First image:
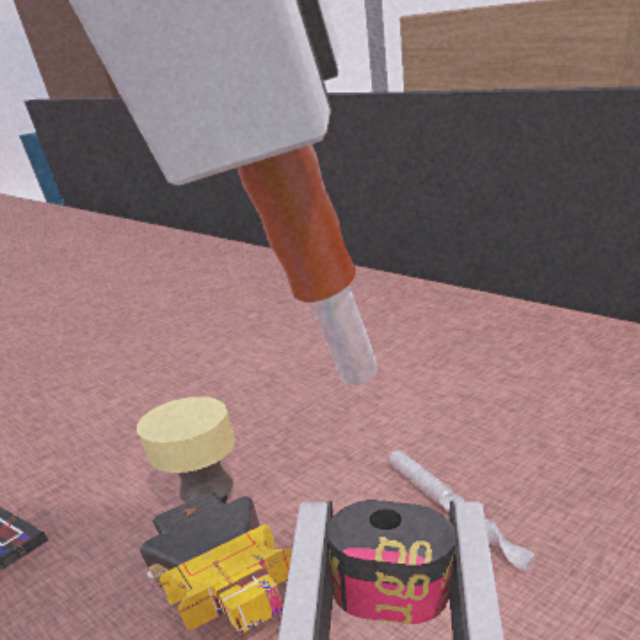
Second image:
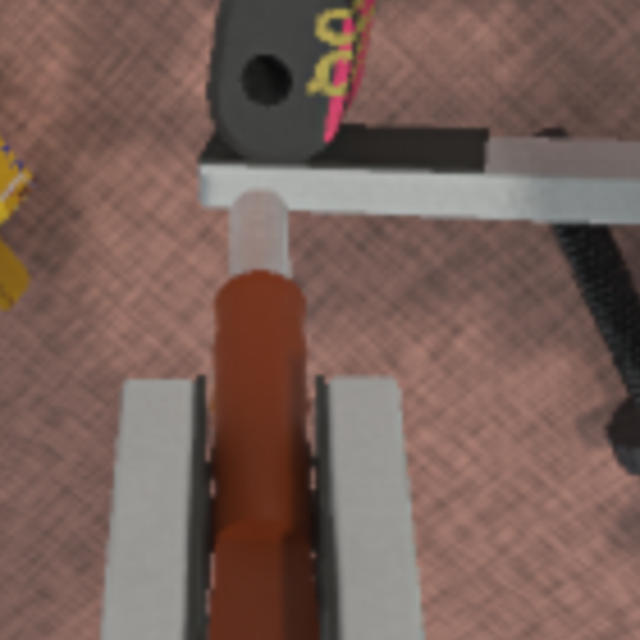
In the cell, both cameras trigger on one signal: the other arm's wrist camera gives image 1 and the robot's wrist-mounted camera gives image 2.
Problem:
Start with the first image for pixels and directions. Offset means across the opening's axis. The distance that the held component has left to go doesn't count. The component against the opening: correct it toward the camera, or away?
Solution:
away

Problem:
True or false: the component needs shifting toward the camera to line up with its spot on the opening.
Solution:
False

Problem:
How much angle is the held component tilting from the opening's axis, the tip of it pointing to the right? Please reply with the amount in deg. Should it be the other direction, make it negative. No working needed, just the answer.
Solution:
+16

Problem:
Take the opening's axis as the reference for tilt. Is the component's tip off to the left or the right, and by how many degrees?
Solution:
The right, 16°

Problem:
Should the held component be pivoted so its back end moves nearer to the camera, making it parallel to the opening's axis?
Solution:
no

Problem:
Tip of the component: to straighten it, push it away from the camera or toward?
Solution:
Toward

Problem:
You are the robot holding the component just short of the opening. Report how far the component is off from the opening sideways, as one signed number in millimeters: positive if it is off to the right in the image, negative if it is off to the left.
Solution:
-3.3 mm

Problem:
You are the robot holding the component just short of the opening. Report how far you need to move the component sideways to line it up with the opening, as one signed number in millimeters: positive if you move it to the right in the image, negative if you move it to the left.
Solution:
+3.3 mm
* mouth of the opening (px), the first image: [385, 519]
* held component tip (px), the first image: [359, 372]
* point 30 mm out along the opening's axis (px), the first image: [385, 341]
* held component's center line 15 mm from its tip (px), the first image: [315, 260]
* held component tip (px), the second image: [259, 210]
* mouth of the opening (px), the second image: [266, 80]
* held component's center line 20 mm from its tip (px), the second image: [260, 369]
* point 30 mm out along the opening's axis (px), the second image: [192, 177]
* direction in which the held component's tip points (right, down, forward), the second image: [-0.01, -0.69, 0.73]
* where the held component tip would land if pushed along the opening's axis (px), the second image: [318, 114]
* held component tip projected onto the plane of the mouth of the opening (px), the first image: [364, 541]

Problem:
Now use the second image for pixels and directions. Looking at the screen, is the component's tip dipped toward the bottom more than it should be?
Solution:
No

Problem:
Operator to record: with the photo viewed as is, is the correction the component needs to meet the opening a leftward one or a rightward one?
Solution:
Leftward

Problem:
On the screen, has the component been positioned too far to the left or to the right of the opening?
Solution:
It has been positioned too far to the right.
